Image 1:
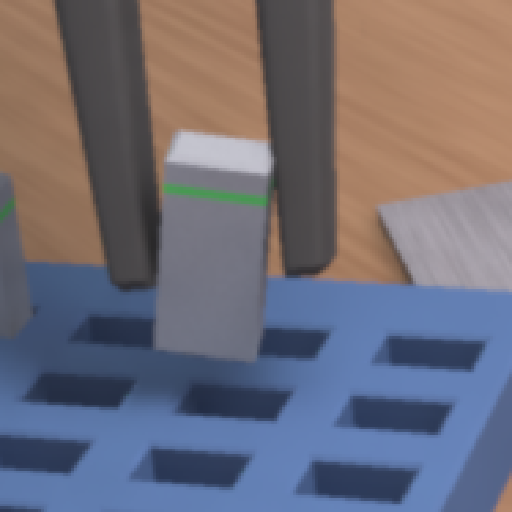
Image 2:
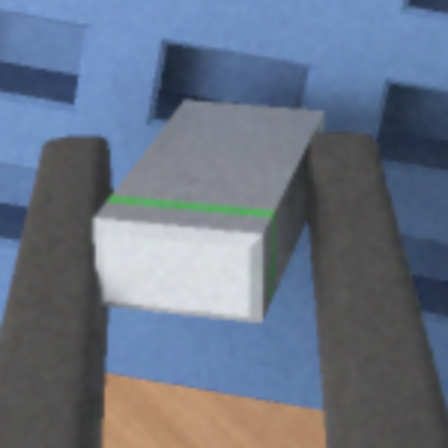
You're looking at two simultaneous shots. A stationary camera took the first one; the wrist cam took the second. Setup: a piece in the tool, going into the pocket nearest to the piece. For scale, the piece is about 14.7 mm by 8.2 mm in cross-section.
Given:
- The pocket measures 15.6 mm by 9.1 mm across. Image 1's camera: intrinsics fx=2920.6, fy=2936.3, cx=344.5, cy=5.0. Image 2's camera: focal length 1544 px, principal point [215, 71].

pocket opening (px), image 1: [232, 399]
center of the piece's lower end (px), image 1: [208, 345]
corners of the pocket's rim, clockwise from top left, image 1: [193, 379], [292, 387], [272, 419], [171, 411]
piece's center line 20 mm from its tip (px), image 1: [216, 227]
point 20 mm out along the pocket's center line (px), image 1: [216, 276]
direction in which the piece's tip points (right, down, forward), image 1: [-0.08, 0.89, 0.46]
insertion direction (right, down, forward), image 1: [0.10, 0.92, 0.38]
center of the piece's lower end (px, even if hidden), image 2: [255, 139]
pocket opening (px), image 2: [230, 96]
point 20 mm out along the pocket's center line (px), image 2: [222, 176]
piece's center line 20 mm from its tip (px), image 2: [210, 214]
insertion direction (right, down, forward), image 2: [0.05, -0.37, 0.93]
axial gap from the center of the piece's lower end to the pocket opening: 8.2 mm
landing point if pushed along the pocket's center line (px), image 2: [256, 108]
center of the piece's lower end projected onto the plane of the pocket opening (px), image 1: [214, 394]
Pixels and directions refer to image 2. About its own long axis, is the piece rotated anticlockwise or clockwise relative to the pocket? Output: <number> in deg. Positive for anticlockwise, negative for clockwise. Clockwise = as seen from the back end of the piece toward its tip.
10
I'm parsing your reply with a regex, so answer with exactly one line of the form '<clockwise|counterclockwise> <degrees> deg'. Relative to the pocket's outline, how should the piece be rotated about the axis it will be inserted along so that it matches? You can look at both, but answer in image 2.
clockwise 10 deg
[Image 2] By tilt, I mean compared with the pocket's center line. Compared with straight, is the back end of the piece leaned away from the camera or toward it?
Toward the camera
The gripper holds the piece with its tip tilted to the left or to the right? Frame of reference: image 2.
The tip is tilted to the right.
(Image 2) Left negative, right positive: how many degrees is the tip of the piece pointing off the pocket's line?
11°
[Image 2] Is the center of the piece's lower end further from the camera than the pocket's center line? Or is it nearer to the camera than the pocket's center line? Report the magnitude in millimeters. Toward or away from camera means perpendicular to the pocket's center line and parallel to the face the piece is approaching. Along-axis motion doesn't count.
1.2 mm further
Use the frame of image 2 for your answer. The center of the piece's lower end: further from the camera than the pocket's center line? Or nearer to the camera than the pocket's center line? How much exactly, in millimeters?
1.2 mm further
